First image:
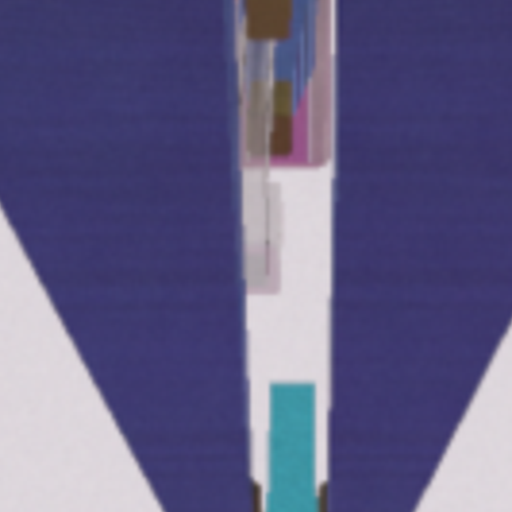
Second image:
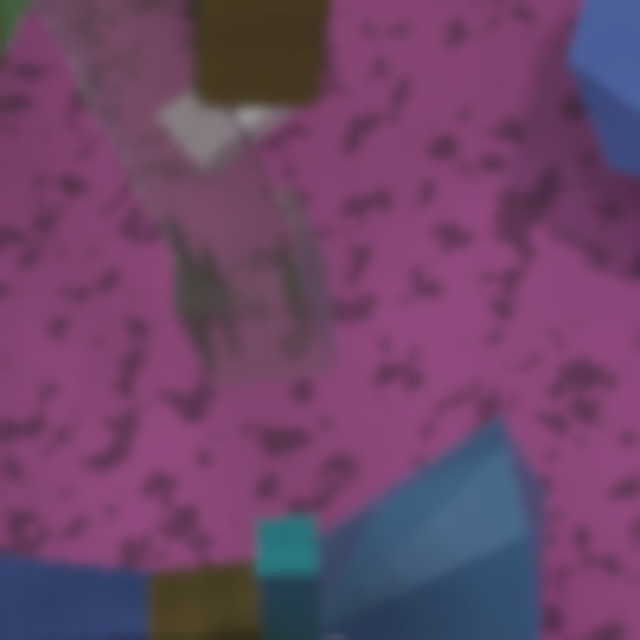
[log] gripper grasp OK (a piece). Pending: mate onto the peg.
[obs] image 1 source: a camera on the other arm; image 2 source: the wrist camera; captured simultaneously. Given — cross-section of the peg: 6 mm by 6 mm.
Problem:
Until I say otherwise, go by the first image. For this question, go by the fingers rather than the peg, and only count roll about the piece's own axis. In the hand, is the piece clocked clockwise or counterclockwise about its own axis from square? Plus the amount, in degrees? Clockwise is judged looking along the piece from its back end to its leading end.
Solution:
0°
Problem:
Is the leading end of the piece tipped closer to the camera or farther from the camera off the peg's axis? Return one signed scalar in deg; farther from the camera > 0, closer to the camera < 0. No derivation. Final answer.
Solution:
10
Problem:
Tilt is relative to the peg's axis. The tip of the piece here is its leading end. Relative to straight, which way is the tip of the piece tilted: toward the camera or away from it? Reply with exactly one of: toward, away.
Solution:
away
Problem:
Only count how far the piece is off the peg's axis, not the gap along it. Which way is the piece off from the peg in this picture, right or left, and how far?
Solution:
Left, 7 mm
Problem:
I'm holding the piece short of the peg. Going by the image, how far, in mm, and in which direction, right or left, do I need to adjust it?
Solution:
7 mm, right
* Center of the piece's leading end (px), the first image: (245, 270)
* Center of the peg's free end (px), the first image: (292, 400)
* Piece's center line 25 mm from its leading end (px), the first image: (250, 168)
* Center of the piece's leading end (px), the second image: (272, 327)
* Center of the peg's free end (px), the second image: (286, 544)
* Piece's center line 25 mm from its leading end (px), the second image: (205, 189)
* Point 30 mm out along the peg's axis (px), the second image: (278, 417)
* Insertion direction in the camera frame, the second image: [0.09, 0.57, 0.82]
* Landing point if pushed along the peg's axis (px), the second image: (281, 475)
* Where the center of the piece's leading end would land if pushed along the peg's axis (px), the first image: (237, 400)
